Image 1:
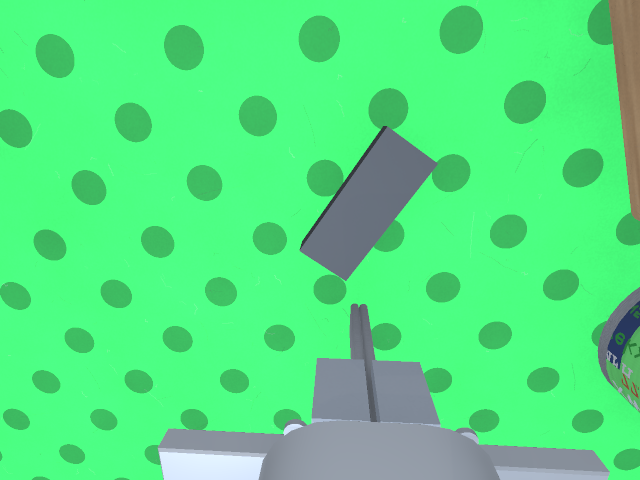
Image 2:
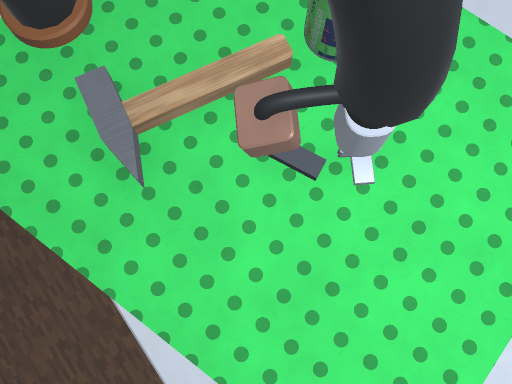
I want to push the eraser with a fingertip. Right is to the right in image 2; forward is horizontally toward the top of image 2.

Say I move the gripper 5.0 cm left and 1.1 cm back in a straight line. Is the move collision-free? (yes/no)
no
